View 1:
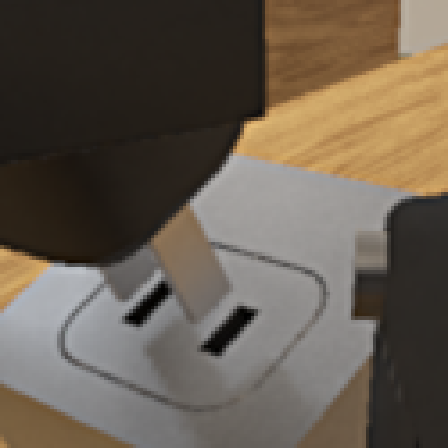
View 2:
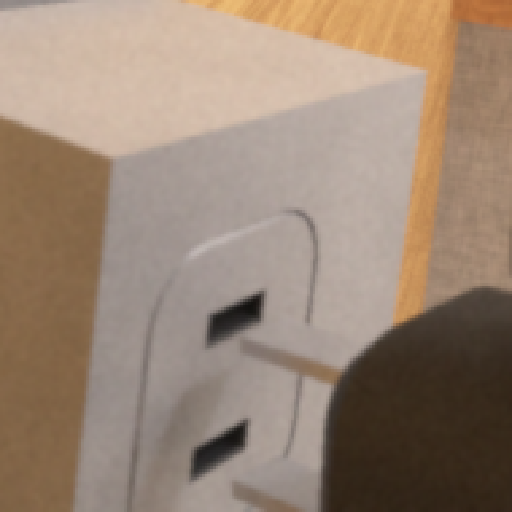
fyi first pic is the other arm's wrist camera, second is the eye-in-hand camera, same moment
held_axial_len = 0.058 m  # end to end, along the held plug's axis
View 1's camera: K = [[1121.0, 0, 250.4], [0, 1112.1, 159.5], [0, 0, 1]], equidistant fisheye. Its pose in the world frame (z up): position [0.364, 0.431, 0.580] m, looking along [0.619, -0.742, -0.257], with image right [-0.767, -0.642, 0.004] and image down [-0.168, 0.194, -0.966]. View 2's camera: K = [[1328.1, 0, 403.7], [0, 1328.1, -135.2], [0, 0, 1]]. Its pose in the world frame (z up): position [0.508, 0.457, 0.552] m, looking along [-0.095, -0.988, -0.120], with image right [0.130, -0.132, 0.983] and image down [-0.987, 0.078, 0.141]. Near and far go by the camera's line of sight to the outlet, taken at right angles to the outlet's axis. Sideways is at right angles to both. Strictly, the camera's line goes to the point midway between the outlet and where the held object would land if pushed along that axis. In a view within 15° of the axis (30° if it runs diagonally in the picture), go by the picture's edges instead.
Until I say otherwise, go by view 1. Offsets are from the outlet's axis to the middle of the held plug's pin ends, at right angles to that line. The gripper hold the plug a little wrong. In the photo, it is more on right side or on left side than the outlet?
Left side

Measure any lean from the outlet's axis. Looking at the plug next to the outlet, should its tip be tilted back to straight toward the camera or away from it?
Its tip should be tilted back away from the camera.

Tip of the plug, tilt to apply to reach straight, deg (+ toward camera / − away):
-4°

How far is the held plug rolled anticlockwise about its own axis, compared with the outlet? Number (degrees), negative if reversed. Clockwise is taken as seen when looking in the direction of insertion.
-2
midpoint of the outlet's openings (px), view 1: (188, 316)
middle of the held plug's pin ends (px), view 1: (174, 296)
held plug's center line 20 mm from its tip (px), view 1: (100, 161)
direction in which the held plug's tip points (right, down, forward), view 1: [0.36, 0.79, 0.50]
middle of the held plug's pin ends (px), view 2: (256, 404)
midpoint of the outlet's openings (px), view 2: (228, 384)
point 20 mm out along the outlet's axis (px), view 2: (411, 471)
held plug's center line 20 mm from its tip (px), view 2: (444, 474)
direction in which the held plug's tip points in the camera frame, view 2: [-0.83, -0.06, 0.56]
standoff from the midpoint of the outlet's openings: 0.40 cm
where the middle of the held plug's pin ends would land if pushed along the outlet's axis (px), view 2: (222, 387)
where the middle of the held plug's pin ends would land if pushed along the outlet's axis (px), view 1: (184, 321)
